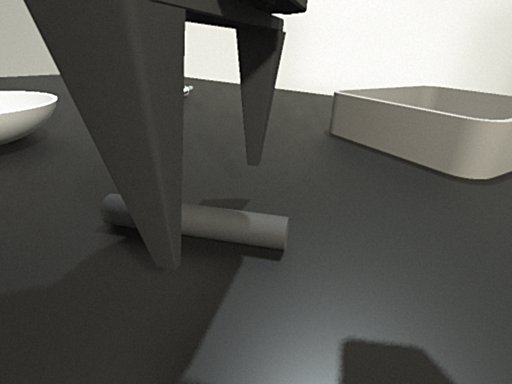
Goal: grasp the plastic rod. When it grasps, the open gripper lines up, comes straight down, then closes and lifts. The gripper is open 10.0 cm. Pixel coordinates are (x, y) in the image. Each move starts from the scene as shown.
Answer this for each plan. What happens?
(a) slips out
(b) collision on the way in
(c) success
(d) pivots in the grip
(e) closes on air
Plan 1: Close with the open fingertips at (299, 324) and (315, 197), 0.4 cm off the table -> e
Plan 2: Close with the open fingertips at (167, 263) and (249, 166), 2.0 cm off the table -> e
